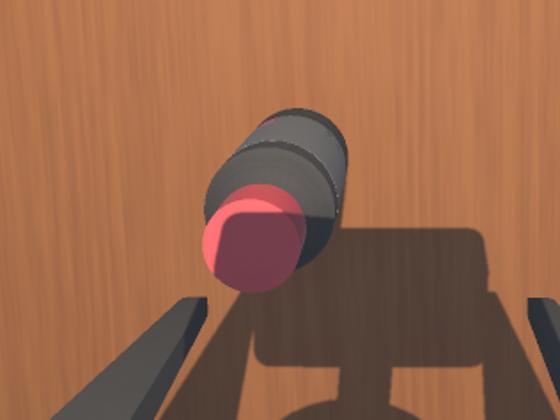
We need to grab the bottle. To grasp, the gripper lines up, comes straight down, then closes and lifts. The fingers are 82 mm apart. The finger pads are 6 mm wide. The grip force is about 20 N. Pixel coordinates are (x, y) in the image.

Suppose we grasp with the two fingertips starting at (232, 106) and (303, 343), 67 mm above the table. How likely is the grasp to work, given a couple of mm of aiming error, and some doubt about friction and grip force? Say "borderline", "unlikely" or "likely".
likely
